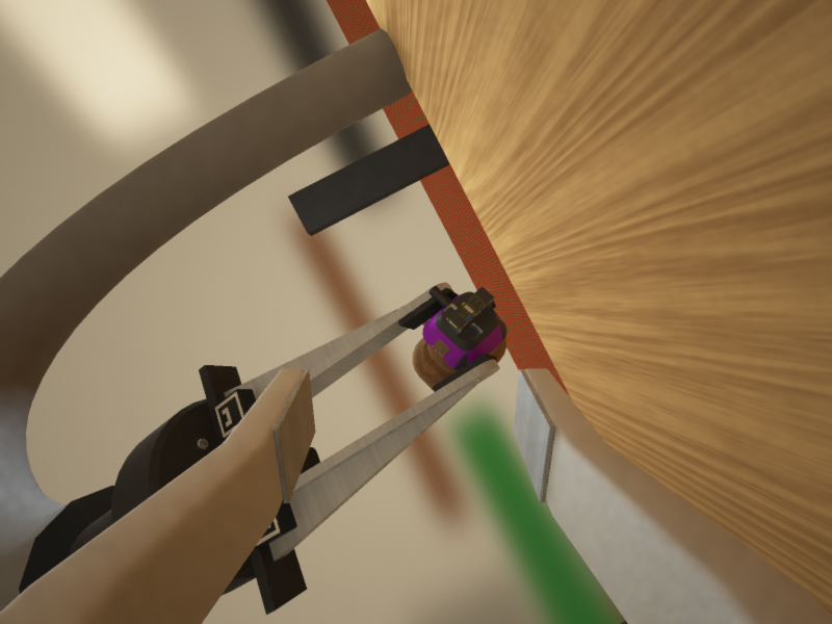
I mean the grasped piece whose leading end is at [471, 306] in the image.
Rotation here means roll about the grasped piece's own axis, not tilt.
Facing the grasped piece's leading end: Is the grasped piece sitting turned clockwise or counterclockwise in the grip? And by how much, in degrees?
Counterclockwise, 17°
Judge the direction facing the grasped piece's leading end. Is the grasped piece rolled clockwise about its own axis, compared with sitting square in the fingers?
No
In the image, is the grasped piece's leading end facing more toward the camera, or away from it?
Toward
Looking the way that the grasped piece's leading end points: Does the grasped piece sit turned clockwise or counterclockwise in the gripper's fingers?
Clockwise
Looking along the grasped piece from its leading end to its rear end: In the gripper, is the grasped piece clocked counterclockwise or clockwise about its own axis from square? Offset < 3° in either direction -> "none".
Counterclockwise
